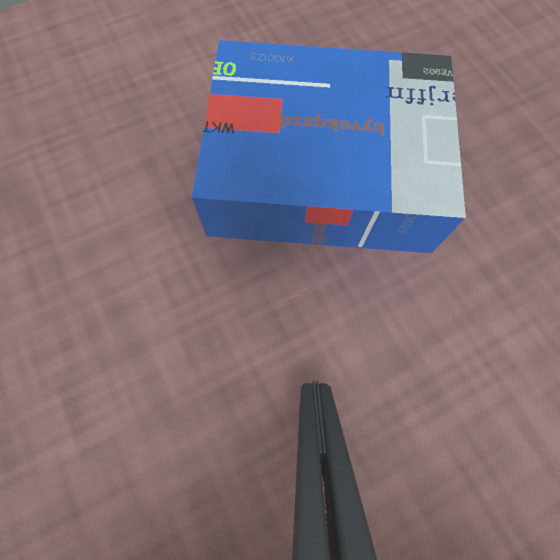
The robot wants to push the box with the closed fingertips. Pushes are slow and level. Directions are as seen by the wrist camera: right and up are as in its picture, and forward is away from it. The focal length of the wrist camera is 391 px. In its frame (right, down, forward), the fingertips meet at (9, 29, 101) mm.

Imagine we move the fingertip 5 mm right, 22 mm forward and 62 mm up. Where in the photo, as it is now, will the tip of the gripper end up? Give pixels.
(325, 174)

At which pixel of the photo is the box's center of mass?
(326, 147)

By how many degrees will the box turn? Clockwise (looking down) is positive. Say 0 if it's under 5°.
0
